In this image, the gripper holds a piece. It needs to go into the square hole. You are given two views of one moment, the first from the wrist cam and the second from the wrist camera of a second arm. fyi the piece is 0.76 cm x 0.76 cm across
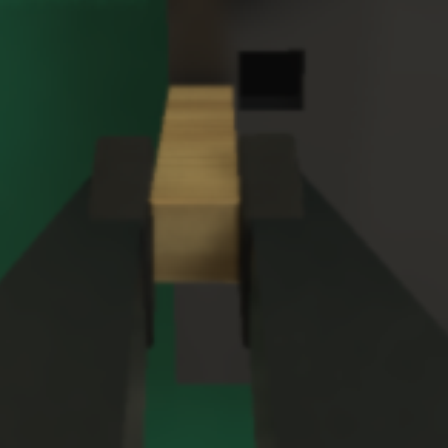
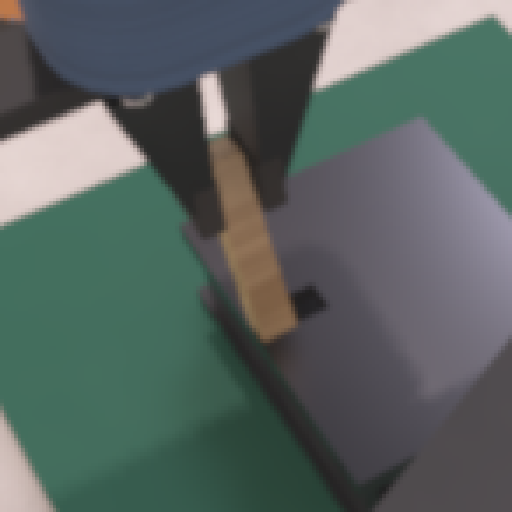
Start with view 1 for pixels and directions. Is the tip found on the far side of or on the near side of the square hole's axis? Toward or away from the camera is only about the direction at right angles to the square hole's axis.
far side
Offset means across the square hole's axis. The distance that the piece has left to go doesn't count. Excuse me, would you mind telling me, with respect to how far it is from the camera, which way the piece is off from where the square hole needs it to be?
Too far from the camera
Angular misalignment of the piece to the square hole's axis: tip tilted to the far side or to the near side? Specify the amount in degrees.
far side, 11 degrees
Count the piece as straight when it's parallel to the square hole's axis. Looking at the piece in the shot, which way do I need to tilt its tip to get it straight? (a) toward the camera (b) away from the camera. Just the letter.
a
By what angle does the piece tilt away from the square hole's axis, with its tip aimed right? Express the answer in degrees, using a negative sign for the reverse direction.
0
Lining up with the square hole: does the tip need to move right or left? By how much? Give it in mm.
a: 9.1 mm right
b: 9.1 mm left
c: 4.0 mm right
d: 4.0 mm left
a
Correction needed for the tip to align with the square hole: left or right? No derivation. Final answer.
right
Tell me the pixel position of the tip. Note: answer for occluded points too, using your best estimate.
(201, 115)
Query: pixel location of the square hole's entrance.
(271, 80)
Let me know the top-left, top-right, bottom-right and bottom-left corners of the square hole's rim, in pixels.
(238, 51), (305, 50), (303, 110), (238, 111)
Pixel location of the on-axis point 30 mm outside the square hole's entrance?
(290, 197)
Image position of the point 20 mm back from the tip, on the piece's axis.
(199, 160)
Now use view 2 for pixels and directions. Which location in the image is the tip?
(273, 325)
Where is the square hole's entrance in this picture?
(304, 303)
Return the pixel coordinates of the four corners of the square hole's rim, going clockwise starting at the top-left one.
(278, 299), (312, 283), (330, 307), (296, 323)
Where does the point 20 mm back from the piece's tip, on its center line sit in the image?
(249, 252)
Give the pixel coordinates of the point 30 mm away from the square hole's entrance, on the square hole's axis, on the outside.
(284, 206)
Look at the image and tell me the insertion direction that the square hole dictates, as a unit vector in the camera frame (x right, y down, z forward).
[0.01, 0.67, 0.74]
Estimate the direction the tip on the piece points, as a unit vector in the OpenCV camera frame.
[0.13, 0.76, 0.63]
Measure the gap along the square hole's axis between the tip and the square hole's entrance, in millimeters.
2.2 mm
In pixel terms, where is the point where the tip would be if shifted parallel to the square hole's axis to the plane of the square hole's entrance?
(275, 331)
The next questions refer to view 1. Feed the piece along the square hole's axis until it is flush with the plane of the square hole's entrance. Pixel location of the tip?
(201, 108)
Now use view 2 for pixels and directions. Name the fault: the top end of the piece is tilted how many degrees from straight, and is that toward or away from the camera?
10 degrees away from the camera
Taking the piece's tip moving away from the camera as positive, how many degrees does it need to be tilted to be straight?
10°
